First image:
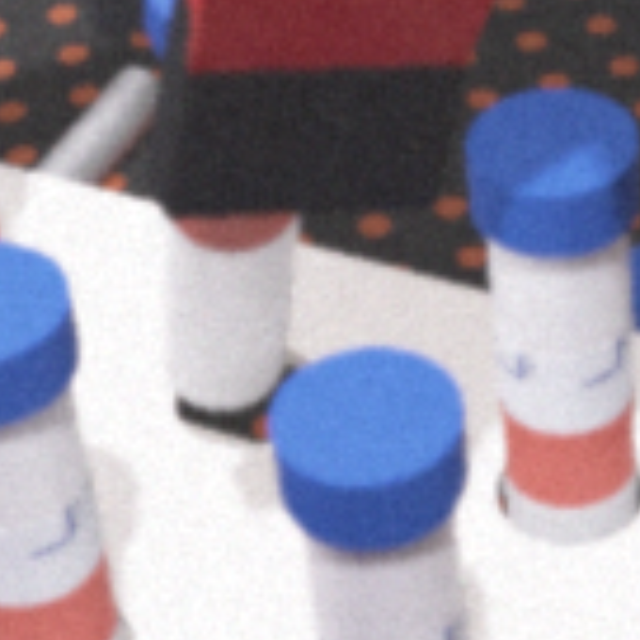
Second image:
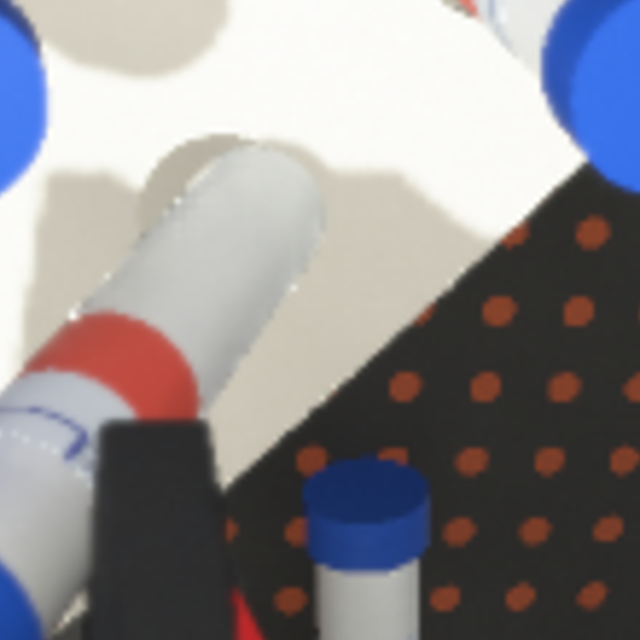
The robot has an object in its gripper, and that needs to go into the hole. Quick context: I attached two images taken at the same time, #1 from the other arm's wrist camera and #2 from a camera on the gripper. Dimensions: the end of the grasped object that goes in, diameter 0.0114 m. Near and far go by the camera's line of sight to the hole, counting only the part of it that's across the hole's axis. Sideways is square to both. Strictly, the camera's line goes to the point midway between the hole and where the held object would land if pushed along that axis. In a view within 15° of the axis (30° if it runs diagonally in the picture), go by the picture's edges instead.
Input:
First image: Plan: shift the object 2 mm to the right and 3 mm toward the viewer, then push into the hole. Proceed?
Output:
No. Tilt the object's tail end 5° to the left and 25° away from the viewer, pivoting on its leading end. Then make that move, and slide it straight in.
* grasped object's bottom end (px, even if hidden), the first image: (223, 354)
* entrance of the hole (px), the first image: (246, 393)
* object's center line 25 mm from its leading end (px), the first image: (229, 237)
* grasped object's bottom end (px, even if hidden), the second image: (262, 207)
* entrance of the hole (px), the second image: (217, 210)
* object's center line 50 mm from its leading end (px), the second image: (24, 507)
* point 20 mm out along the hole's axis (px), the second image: (255, 312)
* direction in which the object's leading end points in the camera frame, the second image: [0.43, -0.34, 0.84]
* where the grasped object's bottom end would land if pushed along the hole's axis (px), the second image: (257, 197)
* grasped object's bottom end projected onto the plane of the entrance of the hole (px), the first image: (226, 373)
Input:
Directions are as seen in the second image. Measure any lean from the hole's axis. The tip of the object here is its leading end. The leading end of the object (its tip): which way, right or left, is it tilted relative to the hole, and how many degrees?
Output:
Right, 24°
